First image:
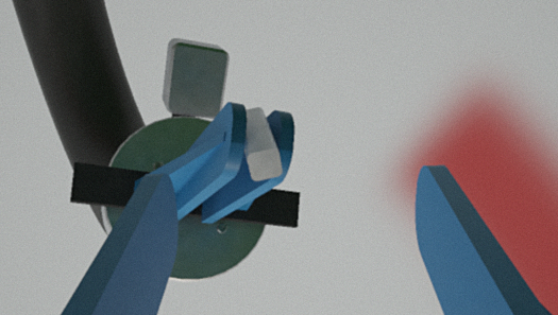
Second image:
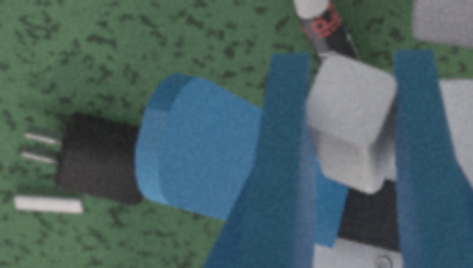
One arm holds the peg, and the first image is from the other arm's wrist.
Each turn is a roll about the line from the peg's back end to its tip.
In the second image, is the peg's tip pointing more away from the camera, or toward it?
away
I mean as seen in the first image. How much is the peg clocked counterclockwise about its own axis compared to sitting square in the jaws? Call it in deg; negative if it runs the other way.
24
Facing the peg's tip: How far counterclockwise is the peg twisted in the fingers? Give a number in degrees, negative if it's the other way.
24
